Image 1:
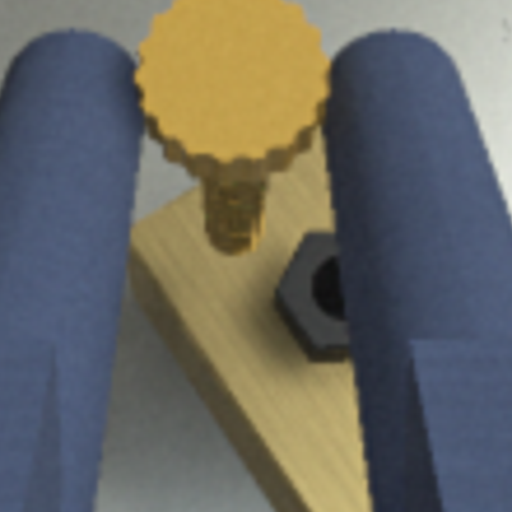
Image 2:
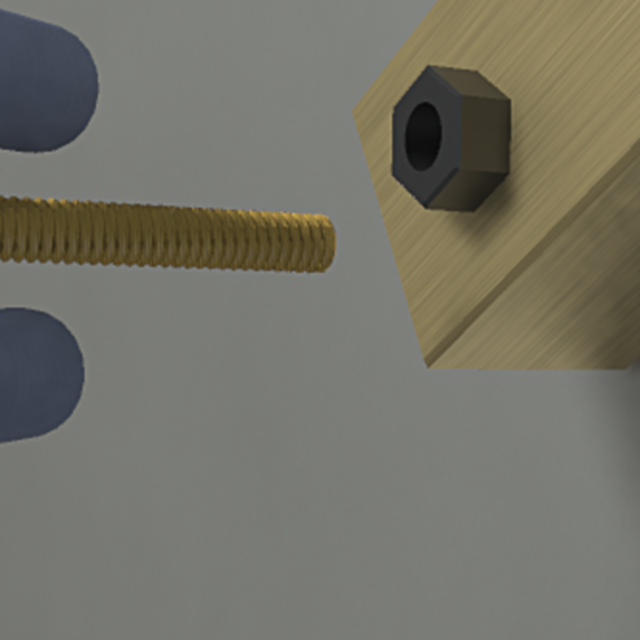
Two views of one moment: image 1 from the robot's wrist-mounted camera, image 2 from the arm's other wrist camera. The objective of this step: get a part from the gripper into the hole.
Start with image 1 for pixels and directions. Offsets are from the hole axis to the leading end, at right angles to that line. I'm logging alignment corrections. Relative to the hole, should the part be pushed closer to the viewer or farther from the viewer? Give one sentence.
It should be pushed closer to the viewer.
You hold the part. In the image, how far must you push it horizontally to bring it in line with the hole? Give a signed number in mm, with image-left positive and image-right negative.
-11.5 mm
